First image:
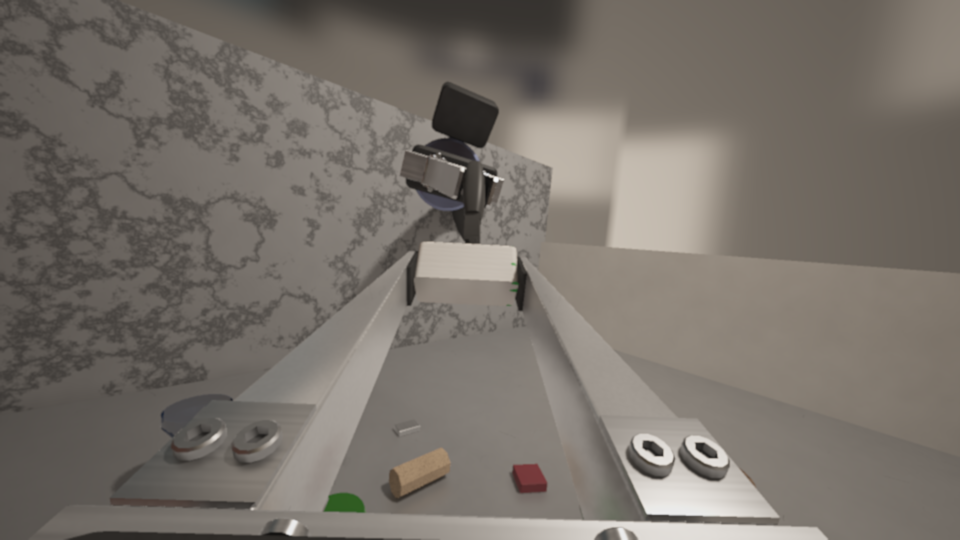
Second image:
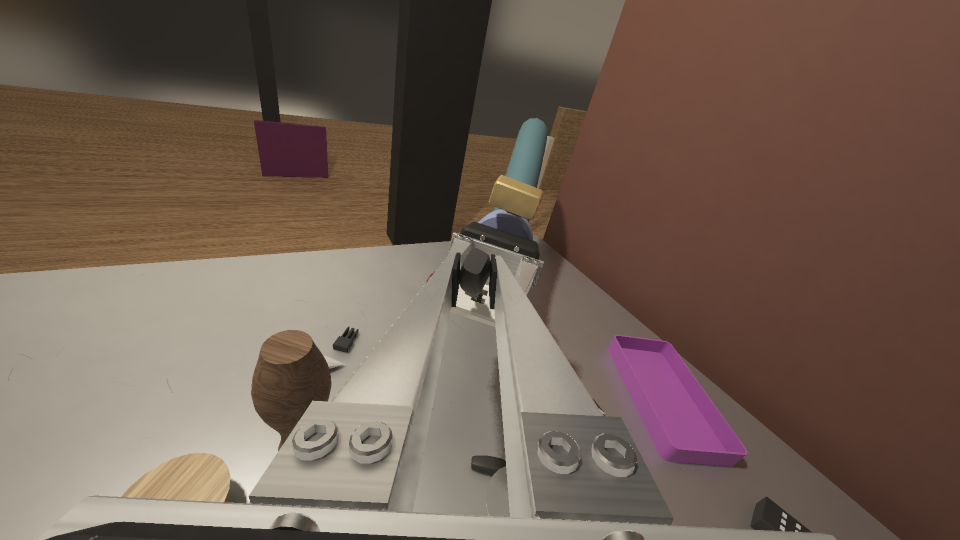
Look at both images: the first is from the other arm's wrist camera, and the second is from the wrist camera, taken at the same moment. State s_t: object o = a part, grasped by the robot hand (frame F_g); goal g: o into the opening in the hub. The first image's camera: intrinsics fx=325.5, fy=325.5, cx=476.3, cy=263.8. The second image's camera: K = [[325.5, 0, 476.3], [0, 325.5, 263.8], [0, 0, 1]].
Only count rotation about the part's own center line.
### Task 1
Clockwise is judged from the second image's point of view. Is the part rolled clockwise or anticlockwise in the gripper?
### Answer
Clockwise
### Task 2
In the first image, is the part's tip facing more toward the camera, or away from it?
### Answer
Toward
